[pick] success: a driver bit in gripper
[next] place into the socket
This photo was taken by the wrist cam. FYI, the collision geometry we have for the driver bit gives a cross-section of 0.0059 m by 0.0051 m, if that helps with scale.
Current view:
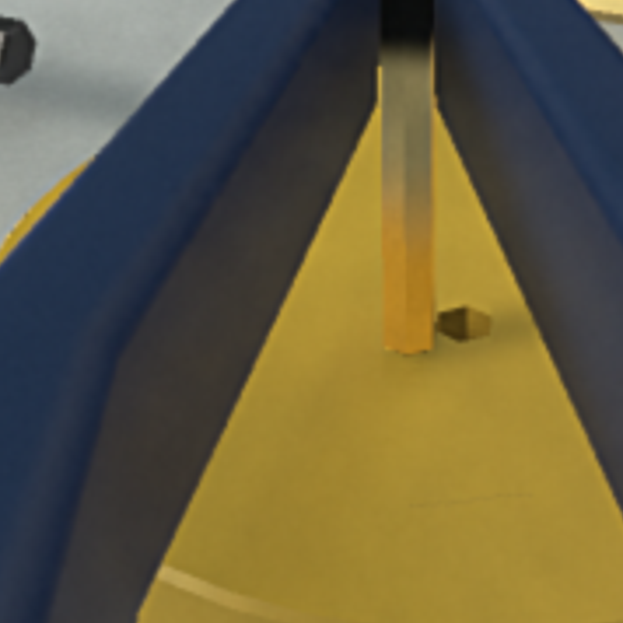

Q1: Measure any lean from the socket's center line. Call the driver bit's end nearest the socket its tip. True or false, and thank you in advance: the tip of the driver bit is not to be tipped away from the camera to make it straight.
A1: False
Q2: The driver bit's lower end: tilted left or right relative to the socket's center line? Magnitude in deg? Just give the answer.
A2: Right, 1 degree
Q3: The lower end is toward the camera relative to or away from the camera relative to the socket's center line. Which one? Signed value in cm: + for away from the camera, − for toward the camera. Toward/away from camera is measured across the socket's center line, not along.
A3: -0.49
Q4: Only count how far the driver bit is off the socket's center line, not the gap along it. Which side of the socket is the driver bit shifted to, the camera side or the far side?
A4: The camera side, 4.9 mm.
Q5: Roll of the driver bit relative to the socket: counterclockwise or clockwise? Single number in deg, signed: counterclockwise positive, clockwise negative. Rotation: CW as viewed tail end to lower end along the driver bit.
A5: 1
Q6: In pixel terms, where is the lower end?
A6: [409, 342]
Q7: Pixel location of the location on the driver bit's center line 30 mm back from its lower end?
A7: [407, 71]
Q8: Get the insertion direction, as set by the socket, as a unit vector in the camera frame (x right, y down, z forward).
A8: [0.00, 0.94, 0.34]
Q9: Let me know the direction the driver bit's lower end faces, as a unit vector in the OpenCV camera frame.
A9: [0.01, 0.97, 0.25]
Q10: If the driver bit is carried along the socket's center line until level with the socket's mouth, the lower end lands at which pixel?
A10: [409, 350]
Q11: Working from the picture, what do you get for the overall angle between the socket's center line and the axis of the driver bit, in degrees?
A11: 5 degrees
